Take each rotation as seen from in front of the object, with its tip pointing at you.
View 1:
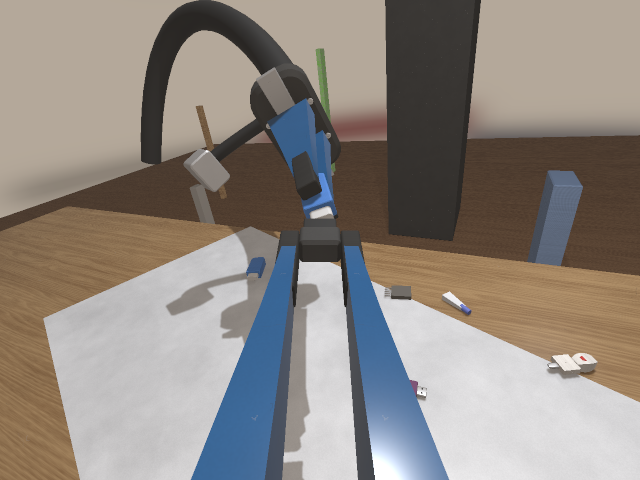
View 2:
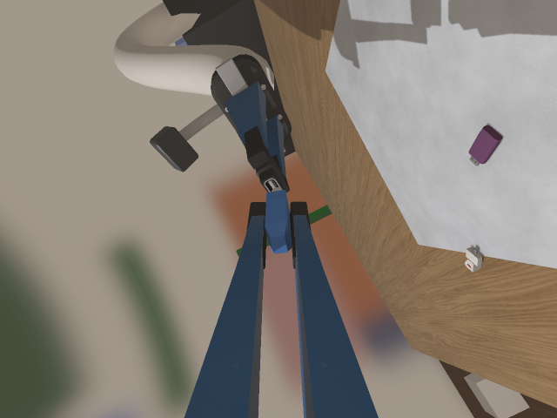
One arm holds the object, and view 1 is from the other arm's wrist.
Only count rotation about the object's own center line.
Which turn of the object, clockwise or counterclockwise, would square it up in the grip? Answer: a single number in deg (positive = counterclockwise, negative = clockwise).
10
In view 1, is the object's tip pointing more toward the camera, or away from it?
toward
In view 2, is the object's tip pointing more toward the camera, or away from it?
away
